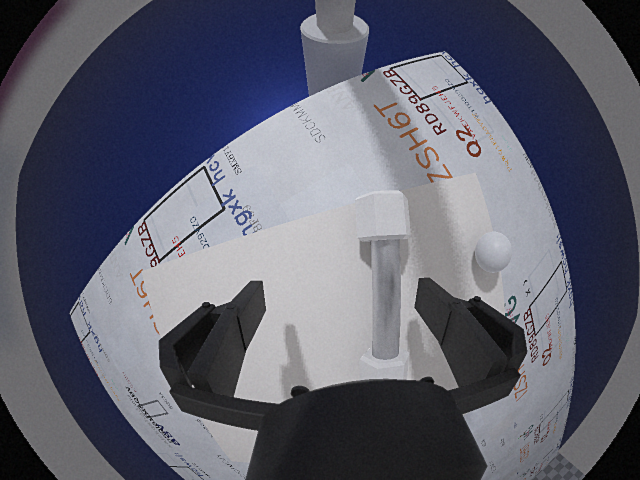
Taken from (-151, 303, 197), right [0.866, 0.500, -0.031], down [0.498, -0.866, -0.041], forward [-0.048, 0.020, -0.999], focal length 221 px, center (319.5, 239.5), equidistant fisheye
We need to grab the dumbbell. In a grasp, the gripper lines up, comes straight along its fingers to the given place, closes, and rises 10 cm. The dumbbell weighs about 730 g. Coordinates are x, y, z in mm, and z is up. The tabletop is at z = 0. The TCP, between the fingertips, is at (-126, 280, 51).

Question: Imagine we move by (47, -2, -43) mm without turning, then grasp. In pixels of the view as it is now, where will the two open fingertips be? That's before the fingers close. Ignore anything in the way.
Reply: (323, 314) and (435, 307)

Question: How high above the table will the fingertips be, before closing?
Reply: 8 mm

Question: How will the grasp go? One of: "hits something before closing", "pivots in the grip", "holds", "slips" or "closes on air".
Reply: holds

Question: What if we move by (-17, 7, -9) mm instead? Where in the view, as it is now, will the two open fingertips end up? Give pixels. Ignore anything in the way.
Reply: (253, 273) and (398, 272)

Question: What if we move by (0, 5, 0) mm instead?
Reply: (267, 290) and (419, 287)

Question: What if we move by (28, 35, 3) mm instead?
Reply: (325, 273) and (466, 267)

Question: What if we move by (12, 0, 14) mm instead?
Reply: (274, 310) and (437, 304)

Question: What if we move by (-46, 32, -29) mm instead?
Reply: (246, 227) and (375, 225)

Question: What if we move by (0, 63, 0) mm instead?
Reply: (309, 216) and (453, 217)

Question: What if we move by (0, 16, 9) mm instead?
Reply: (271, 278) and (432, 275)
